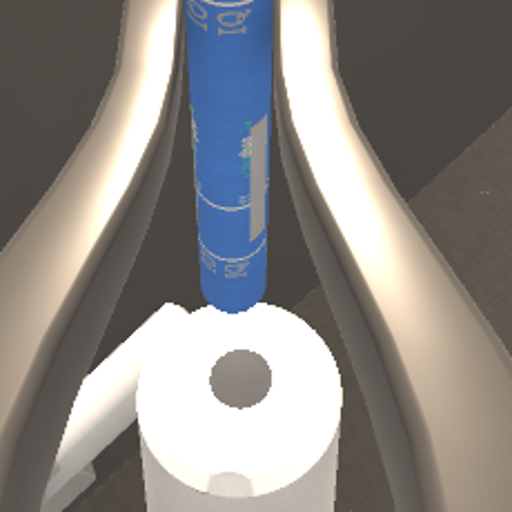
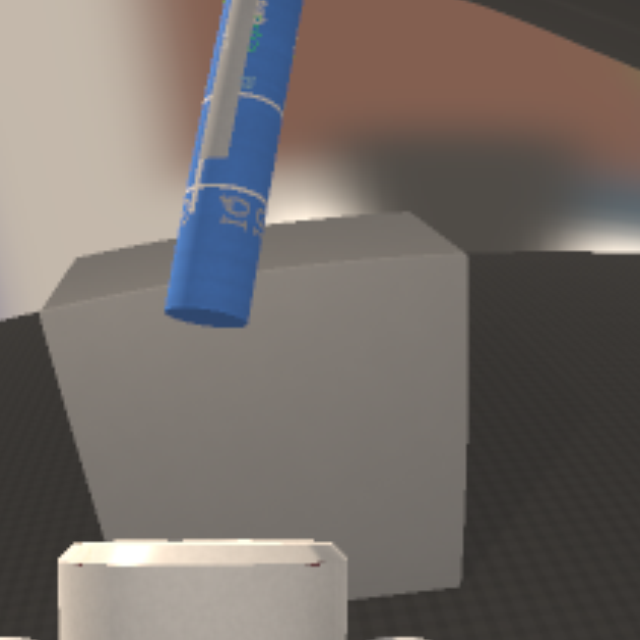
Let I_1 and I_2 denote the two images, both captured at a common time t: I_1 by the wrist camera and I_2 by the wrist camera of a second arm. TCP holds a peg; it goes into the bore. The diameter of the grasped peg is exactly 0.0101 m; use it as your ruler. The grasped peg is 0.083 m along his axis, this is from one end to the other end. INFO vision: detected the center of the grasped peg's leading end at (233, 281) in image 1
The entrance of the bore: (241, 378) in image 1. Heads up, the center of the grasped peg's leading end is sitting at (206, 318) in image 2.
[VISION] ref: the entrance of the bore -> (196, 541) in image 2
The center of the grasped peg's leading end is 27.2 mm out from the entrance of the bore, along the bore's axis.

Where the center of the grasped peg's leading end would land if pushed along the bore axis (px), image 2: (205, 541)

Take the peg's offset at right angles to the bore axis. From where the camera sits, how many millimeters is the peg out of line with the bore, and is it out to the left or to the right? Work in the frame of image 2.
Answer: 1.1 mm, to the right

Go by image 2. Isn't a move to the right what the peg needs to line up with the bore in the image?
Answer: No

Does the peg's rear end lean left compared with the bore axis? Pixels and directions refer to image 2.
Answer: No

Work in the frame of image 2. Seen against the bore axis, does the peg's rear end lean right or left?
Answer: Right

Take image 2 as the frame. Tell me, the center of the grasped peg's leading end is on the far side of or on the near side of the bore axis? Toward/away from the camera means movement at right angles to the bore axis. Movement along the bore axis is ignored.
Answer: Near side

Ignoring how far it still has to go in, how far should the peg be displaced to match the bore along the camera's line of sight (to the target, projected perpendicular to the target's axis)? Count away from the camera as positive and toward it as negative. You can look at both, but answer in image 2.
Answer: +1.6 mm
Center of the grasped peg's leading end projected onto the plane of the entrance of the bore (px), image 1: (235, 388)
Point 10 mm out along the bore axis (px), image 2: (196, 459)

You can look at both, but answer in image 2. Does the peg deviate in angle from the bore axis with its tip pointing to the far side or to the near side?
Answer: Far side

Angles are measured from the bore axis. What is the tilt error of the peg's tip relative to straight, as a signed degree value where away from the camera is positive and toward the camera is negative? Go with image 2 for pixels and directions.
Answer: +4°
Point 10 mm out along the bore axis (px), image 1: (240, 341)

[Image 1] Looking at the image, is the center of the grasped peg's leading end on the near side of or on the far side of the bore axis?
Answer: Near side
